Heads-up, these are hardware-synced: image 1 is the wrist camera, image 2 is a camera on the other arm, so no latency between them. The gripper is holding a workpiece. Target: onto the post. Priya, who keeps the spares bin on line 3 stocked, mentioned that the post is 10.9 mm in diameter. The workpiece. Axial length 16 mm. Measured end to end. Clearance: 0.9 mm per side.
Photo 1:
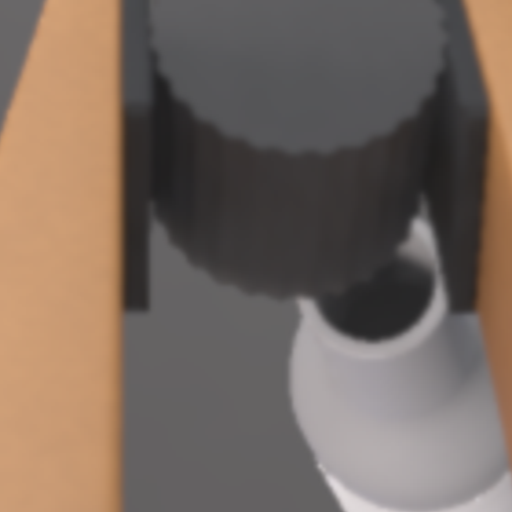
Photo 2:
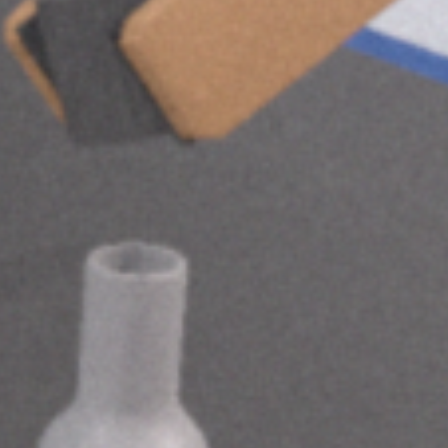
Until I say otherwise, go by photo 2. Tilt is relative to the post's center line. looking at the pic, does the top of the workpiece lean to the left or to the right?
left

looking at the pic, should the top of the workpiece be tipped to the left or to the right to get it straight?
right

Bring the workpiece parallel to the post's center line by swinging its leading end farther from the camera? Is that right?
Yes

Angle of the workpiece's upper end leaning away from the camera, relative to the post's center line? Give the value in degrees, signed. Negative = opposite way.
4

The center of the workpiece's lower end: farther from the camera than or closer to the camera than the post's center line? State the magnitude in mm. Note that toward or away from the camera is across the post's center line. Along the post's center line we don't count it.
4 mm closer

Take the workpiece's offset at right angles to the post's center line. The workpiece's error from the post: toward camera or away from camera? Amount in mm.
Toward camera, 4 mm.
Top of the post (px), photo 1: (372, 278)
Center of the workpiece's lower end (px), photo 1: (283, 176)
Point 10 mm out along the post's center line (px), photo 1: (352, 229)
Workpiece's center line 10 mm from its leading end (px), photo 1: (292, 83)
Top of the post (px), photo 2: (137, 260)
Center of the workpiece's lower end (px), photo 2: (153, 120)
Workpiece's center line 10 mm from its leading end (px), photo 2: (130, 29)
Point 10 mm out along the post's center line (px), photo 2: (143, 173)
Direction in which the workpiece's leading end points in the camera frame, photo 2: [0.21, 0.96, 0.20]
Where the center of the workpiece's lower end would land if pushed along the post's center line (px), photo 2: (142, 272)
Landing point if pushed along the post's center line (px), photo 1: (322, 263)
